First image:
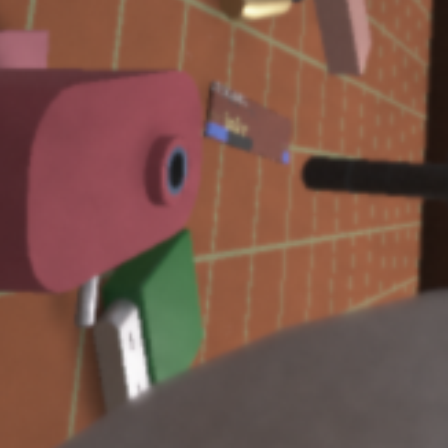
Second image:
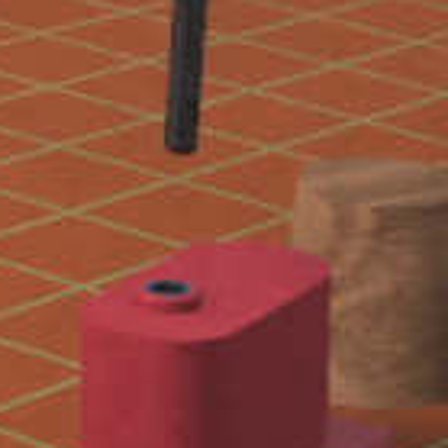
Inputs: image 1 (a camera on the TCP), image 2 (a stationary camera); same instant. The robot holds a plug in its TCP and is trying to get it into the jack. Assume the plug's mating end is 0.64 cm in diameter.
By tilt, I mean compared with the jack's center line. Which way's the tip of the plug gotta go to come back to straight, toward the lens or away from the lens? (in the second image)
Away
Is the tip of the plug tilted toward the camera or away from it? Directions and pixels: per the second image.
toward
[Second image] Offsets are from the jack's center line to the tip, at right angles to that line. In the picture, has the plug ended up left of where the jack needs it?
No
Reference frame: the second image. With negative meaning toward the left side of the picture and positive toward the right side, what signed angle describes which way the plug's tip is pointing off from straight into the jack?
-4°
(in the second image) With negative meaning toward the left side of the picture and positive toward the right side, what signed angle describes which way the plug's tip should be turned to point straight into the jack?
+4°
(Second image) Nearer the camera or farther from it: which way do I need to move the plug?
Nearer the camera.
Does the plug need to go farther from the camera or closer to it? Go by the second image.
Closer to the camera, by 3 mm.
